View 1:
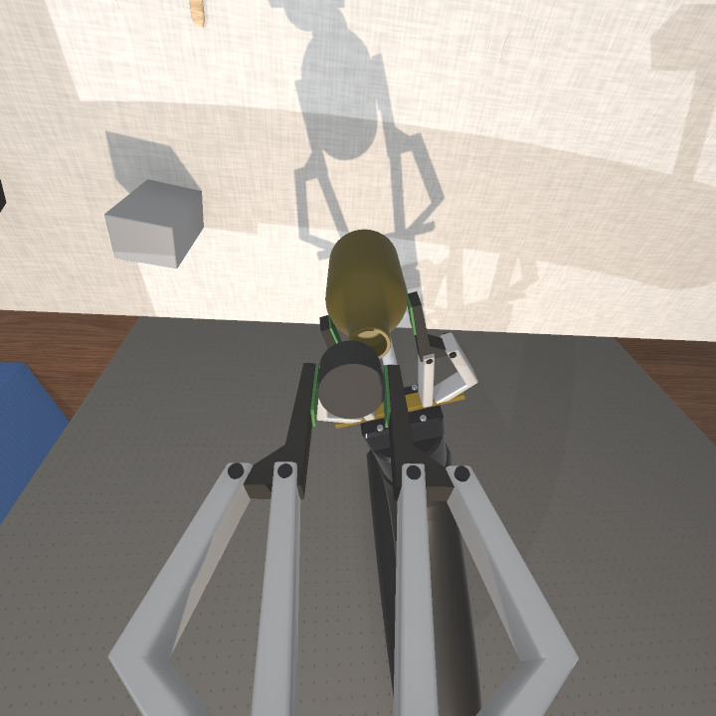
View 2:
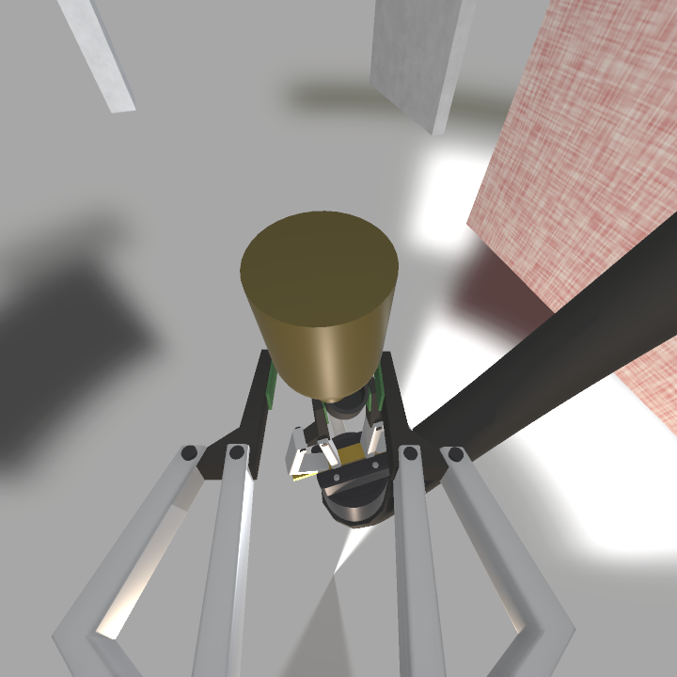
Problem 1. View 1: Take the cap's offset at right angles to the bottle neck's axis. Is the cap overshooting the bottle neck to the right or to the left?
left
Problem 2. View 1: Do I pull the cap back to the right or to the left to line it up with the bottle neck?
right
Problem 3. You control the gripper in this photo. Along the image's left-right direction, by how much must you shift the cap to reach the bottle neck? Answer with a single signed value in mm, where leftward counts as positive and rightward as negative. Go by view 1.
-9.2 mm
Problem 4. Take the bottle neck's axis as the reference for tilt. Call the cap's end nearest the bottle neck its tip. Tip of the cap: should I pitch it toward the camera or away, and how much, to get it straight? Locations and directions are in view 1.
Toward, 9°
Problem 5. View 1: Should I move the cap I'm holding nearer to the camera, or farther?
I should move it farther.
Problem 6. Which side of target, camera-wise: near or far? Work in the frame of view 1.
Near.
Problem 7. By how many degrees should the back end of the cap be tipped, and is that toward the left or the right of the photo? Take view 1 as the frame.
3°, toward the left.
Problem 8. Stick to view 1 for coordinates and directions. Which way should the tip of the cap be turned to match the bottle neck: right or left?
Right
